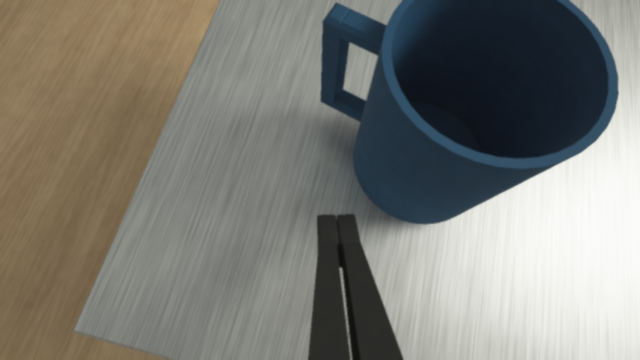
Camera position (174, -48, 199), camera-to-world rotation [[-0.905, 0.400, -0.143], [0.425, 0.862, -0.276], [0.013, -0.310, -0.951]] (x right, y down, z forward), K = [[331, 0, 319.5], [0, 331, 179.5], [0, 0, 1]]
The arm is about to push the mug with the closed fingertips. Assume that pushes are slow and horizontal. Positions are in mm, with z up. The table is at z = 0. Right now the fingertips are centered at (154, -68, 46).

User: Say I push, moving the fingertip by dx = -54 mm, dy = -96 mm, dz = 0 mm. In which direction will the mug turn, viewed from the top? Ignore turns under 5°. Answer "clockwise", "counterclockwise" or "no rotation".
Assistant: clockwise
